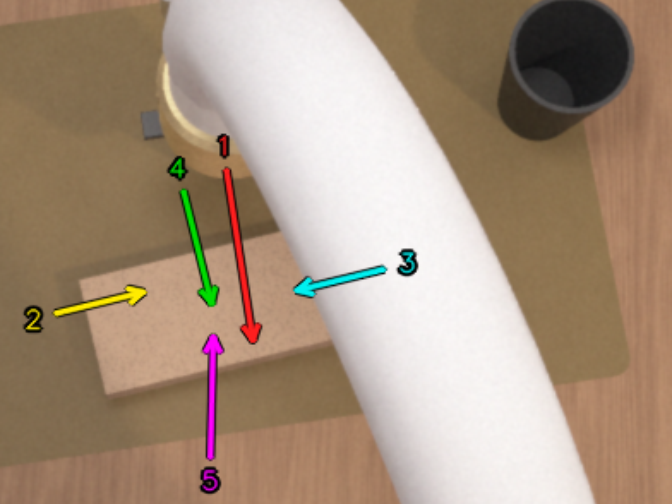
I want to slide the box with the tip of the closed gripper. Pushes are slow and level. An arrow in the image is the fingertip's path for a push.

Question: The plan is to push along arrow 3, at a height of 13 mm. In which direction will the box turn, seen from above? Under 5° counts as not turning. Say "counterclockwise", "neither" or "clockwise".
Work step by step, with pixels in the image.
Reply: The push goes from (383, 269) to (297, 290).
In the image, it goes mostly left.
The center of mass is at (210, 312).
The push's line passes through the center of mass.
Pushing left, through the center of mass, slides it with almost no turn.
Answer: neither
